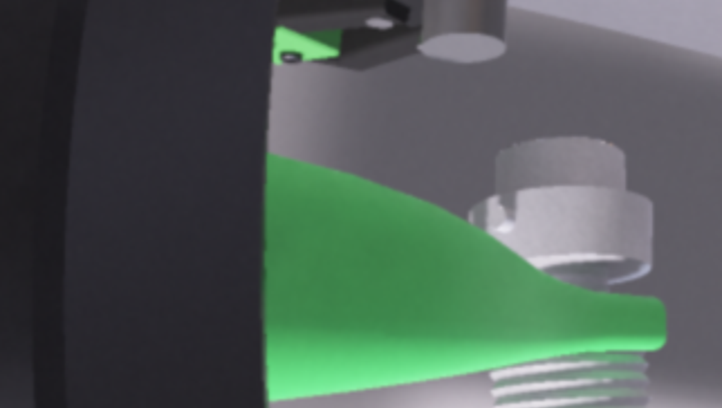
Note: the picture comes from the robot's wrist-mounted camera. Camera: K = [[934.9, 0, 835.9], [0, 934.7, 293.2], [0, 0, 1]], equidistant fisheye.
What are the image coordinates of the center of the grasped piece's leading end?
[559, 157]

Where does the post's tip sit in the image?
[463, 48]

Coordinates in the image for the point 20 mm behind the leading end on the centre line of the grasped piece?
[564, 285]

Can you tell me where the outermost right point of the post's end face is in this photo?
[506, 47]

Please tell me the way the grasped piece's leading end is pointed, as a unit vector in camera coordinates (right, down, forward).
[-0.10, -0.98, 0.14]

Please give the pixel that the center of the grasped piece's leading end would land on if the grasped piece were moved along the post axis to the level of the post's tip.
[559, 88]

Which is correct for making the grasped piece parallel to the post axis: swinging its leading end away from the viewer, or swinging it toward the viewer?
toward

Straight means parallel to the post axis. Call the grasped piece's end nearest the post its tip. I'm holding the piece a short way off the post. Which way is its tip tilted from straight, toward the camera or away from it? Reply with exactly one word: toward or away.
away

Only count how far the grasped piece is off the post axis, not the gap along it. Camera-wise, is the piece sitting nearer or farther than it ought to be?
farther

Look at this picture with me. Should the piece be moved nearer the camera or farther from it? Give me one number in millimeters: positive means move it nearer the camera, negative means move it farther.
+18.9 mm
